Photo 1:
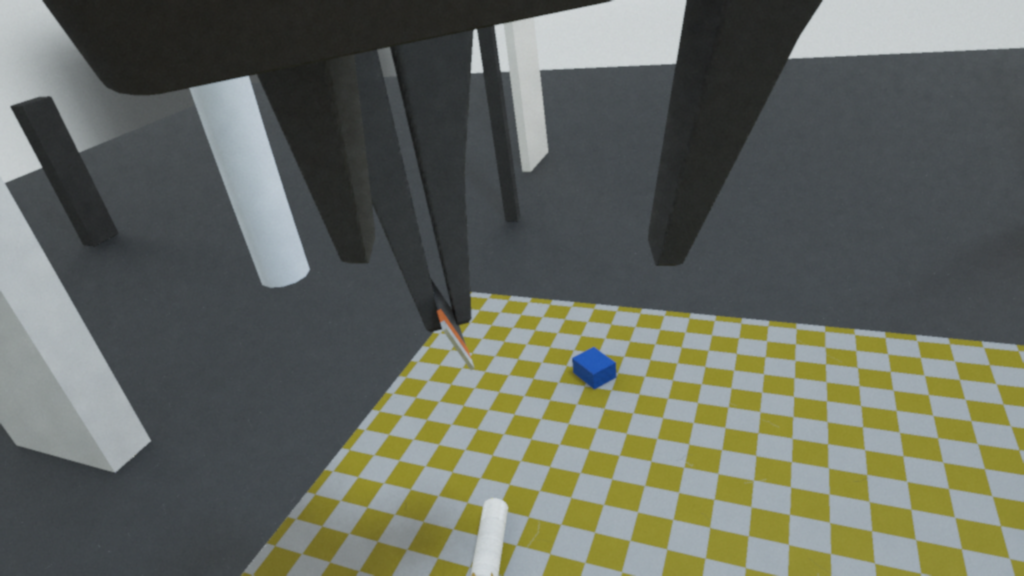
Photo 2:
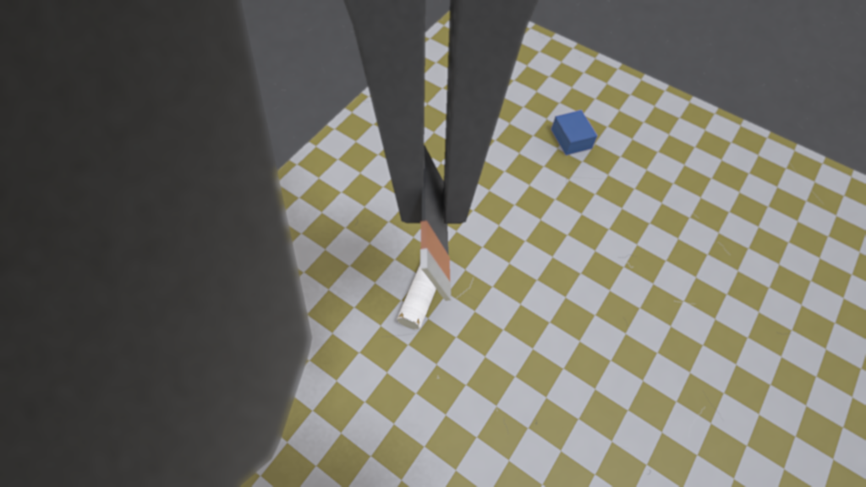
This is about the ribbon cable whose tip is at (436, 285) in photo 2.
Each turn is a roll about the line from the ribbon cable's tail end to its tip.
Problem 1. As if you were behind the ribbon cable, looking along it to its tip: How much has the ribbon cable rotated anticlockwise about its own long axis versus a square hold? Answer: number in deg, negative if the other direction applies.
-18

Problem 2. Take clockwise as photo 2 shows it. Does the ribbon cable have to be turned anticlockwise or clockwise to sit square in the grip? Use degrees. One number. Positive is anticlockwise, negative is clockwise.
-18

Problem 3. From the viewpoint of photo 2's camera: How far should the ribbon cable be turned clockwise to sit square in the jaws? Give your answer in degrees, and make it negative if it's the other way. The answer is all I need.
18
